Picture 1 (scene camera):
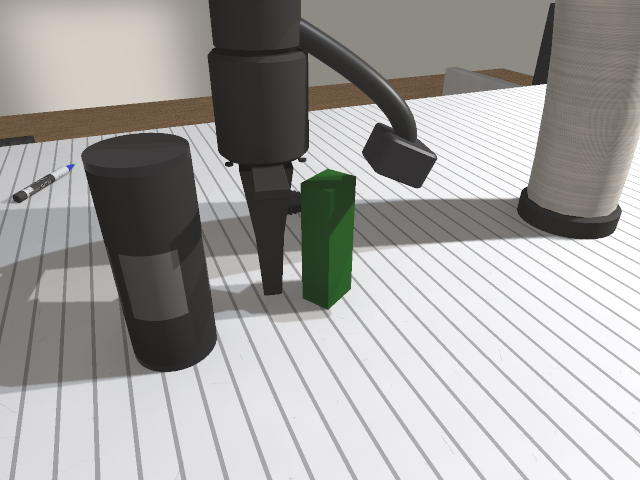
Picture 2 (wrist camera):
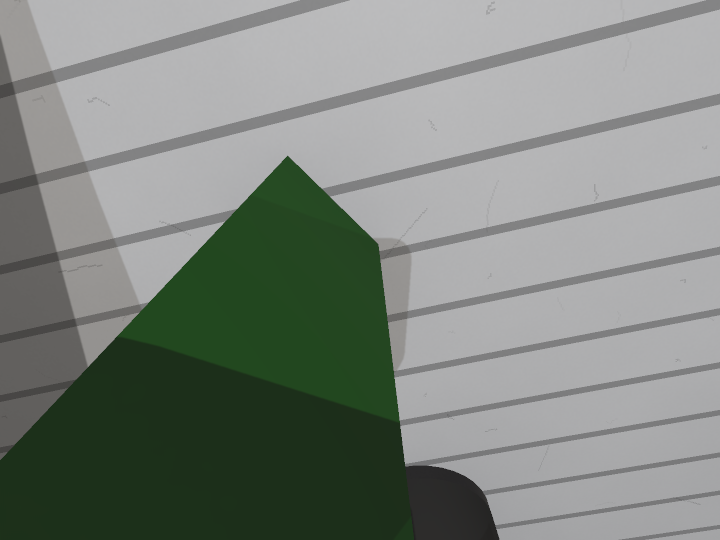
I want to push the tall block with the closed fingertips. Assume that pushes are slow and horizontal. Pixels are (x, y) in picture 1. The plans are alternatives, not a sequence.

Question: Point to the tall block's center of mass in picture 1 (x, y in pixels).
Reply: (327, 240)

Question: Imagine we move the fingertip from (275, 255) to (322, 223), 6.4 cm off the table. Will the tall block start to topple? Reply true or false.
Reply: true

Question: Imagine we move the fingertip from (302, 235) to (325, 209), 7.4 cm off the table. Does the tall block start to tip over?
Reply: Yes
